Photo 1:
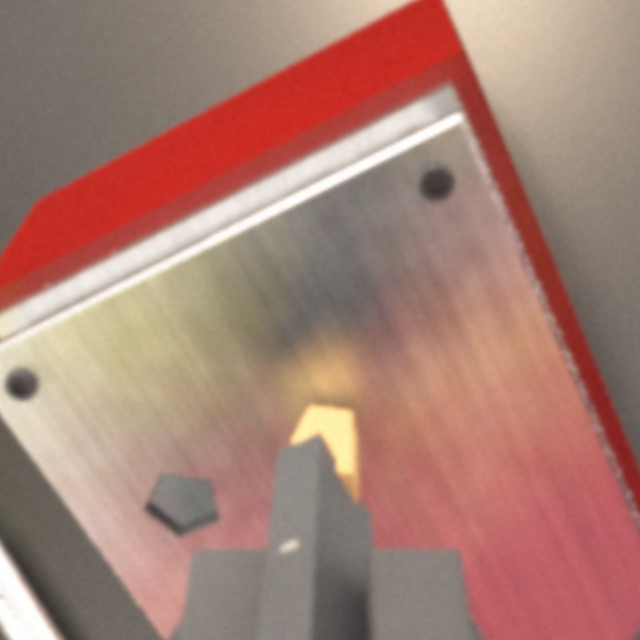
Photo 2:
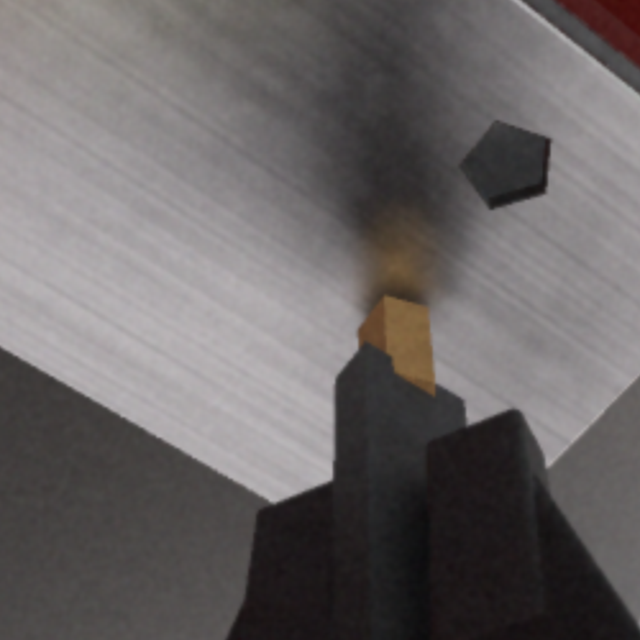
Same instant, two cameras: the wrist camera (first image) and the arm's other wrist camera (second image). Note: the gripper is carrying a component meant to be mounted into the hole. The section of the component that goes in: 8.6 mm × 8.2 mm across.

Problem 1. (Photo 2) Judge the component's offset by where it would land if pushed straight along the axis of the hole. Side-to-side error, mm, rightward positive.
-15 mm
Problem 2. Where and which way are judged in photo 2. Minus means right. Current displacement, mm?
15 mm
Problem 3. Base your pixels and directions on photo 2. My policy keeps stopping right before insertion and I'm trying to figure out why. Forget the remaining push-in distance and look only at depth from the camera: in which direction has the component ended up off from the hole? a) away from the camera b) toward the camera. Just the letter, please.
a
